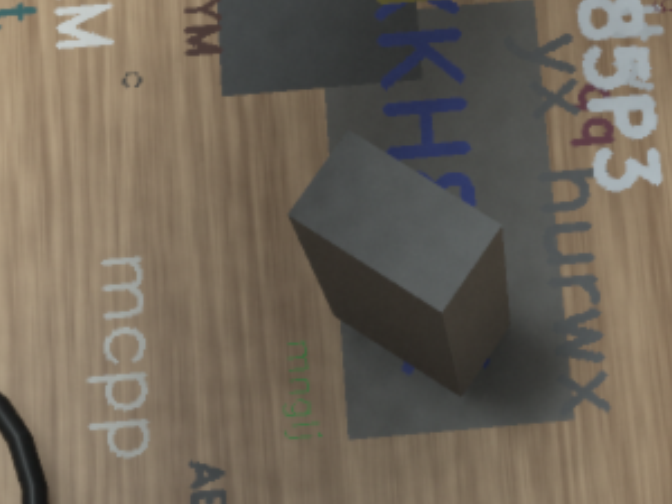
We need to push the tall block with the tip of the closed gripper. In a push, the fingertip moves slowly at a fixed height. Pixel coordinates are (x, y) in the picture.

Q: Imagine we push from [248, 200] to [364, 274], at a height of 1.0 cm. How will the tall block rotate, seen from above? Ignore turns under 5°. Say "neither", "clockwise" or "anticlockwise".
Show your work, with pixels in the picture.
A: In the picture, it goes mostly right.
The center of mass is at [409, 275]. Projected to the push's height, it's at [419, 310].
The push's line passes through the center of mass.
Pushing right, through the center of mass, slides it with almost no turn.
Answer: neither
